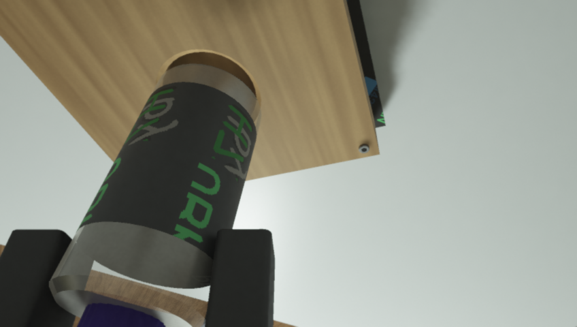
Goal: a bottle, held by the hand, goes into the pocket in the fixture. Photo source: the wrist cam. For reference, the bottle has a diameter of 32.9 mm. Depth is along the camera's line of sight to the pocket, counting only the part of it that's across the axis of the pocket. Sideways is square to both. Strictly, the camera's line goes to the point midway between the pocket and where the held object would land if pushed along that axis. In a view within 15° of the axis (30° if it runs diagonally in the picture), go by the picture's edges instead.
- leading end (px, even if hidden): (210, 103)
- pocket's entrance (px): (208, 97)
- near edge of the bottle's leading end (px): (221, 70)
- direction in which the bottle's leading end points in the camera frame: [0.15, -0.78, 0.61]
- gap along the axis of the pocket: 21 mm
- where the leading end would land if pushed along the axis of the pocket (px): (222, 67)
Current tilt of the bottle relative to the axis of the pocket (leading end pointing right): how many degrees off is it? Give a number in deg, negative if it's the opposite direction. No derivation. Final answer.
3
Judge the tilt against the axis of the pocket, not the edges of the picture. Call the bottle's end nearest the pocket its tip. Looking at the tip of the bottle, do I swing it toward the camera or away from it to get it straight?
Away
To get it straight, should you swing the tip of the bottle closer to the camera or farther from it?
farther
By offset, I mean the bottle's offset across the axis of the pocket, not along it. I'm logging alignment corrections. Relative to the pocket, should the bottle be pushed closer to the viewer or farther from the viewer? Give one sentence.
It should be pushed farther from the viewer.
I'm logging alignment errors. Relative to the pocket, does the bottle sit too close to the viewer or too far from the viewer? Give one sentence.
It sits too close to the viewer.
